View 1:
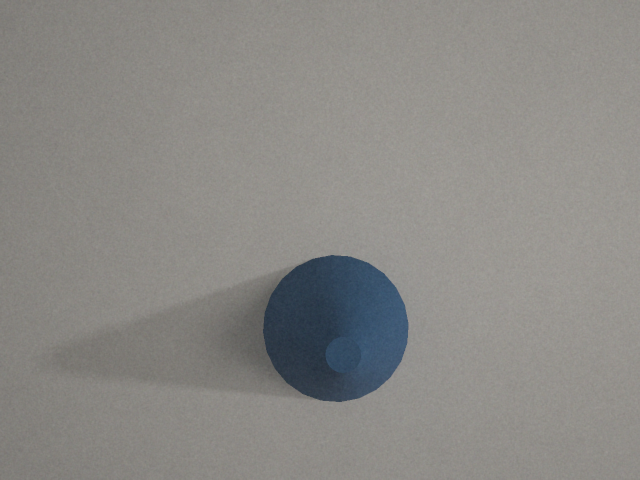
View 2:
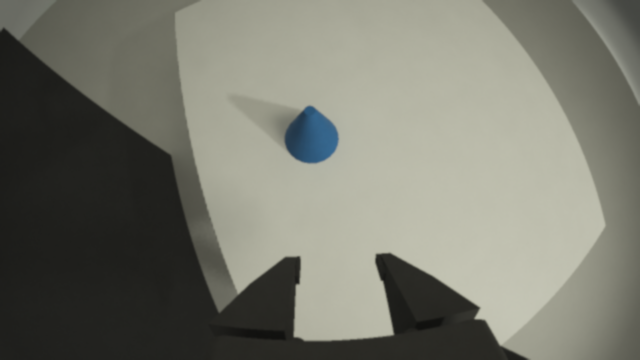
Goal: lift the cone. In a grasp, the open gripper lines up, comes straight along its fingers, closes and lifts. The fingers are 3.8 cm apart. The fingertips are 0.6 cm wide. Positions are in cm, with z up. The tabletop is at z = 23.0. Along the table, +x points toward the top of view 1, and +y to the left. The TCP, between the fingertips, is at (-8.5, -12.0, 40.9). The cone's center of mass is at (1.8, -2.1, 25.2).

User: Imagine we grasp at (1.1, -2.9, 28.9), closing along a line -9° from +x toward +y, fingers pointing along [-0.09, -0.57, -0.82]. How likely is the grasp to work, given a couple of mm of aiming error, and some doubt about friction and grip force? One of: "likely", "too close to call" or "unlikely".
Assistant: too close to call
